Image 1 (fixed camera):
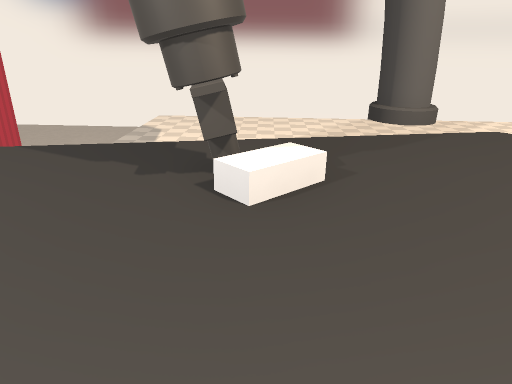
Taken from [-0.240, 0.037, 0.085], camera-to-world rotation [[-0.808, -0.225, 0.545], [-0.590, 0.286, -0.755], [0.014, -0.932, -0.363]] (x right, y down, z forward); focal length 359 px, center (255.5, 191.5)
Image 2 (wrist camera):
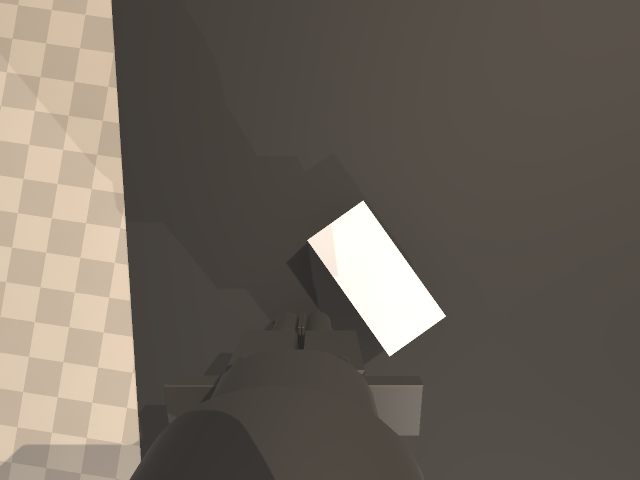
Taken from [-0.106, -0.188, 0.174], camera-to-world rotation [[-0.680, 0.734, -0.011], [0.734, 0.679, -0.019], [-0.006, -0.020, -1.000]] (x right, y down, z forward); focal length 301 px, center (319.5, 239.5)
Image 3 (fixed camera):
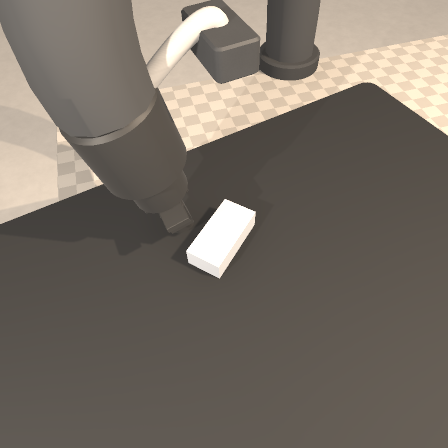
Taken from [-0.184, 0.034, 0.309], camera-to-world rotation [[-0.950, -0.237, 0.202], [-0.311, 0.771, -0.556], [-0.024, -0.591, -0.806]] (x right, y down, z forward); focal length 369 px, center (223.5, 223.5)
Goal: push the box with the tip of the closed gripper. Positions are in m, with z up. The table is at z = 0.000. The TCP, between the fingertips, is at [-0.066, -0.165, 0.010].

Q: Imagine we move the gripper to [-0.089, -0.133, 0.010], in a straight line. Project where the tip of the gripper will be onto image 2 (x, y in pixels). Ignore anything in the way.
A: [375, 337]

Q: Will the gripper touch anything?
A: Yes.
